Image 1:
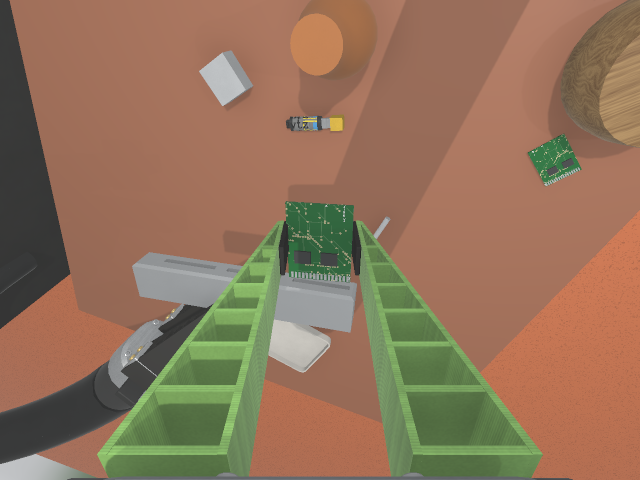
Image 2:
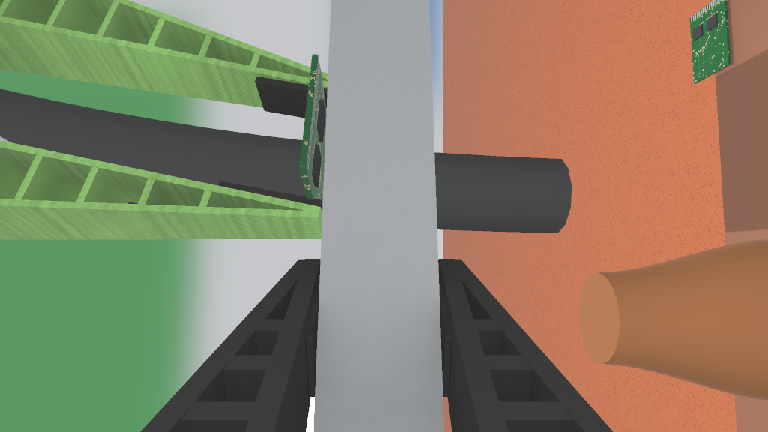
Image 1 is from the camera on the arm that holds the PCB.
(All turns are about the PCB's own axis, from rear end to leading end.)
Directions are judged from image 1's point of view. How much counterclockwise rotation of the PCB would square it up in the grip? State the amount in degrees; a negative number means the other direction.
9
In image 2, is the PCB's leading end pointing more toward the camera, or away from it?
toward
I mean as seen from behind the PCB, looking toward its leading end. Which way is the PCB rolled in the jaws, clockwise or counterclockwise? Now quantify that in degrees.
9° clockwise
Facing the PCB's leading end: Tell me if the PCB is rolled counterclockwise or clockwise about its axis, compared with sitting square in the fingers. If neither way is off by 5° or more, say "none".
counterclockwise
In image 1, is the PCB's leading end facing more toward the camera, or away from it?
away
